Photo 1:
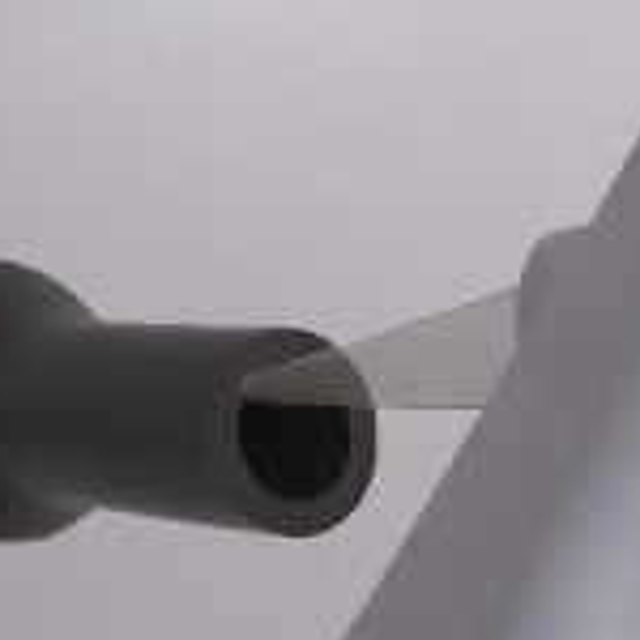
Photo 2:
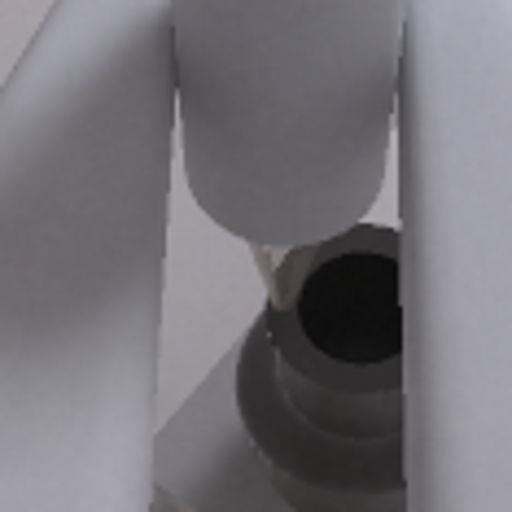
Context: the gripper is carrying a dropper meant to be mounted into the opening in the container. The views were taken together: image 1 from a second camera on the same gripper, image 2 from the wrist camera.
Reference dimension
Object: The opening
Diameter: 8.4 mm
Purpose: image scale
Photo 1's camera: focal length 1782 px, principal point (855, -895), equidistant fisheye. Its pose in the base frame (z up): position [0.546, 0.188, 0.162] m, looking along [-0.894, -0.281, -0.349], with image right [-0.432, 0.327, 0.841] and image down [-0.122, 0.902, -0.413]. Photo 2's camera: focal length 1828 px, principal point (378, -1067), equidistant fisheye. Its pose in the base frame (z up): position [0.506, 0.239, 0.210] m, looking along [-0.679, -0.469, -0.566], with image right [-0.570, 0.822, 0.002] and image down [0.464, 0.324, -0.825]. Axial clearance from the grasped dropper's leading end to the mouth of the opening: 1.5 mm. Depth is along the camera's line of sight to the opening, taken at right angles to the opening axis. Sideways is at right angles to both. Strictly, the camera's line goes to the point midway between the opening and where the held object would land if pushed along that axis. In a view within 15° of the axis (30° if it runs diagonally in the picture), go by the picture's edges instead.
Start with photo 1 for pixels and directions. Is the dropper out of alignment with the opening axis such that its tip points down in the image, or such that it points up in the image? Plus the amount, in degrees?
down, 7 deg
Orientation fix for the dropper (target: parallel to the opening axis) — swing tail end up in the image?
no
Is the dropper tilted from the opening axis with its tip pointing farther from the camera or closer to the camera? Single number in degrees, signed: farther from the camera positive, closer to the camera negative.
-7
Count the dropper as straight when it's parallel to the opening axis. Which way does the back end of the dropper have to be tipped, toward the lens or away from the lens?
Toward the lens
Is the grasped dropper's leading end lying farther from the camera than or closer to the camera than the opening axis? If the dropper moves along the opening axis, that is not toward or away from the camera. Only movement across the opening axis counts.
closer
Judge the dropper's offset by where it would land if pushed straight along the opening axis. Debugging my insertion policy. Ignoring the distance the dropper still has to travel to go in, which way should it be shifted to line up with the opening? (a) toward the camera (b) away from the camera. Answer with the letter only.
b
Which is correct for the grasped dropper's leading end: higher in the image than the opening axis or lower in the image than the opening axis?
higher
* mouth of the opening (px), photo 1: (295, 432)
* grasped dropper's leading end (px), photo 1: (250, 387)
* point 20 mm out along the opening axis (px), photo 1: (568, 441)
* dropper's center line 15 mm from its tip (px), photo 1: (470, 358)
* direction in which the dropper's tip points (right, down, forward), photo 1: [-0.88, 0.44, 0.18]
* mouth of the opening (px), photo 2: (361, 307)
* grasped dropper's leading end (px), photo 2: (282, 300)
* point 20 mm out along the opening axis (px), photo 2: (359, 237)
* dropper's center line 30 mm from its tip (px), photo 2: (286, 100)
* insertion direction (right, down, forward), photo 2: [0.00, 0.82, 0.57]
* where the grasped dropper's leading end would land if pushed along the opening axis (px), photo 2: (283, 305)
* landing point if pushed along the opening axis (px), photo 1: (232, 386)
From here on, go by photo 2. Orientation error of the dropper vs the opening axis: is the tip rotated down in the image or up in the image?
down
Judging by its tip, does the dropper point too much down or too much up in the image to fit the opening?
down
